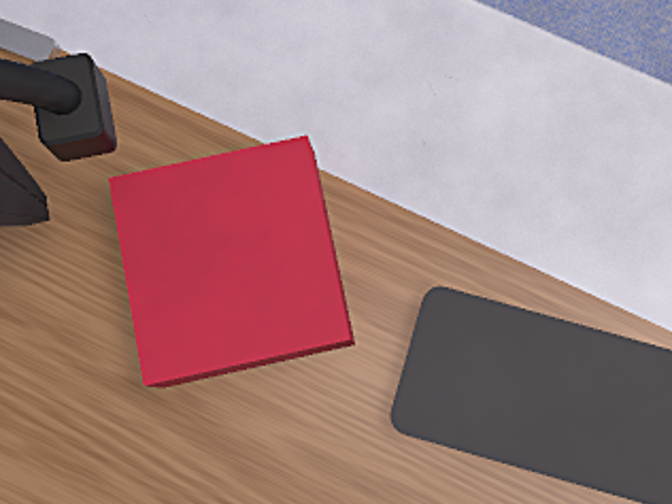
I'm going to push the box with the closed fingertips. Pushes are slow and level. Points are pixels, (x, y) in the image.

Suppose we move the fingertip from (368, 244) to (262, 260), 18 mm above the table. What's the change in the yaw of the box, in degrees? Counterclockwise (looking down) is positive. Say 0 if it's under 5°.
0
